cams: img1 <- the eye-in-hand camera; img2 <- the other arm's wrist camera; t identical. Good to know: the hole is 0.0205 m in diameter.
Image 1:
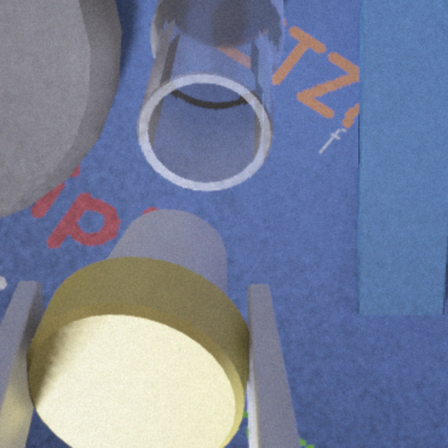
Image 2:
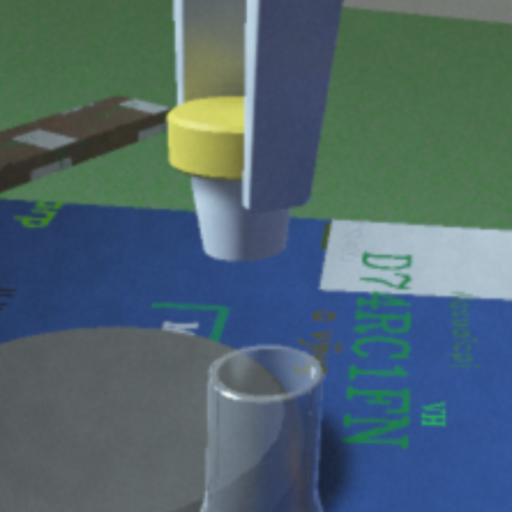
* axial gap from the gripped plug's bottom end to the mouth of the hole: 30 mm
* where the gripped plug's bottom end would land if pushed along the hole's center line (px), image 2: (241, 370)
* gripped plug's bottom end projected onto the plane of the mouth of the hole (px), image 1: (189, 155)
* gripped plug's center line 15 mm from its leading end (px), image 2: (243, 179)

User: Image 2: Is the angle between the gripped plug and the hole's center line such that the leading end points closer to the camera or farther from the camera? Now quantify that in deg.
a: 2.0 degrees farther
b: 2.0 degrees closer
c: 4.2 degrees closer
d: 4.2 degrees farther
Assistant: c

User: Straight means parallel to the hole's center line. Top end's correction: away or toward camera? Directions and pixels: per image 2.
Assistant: toward
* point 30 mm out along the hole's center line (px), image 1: (192, 229)
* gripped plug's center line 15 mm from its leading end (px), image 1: (154, 318)
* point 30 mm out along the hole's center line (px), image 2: (271, 248)
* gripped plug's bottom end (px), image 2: (245, 247)
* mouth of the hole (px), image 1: (204, 134)
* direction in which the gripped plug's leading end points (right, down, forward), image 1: [0.15, -0.48, 0.87]
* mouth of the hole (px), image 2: (266, 371)
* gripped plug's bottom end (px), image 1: (173, 253)

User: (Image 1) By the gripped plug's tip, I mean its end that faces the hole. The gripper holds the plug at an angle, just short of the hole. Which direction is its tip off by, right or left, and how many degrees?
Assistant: Right, 4.9 degrees
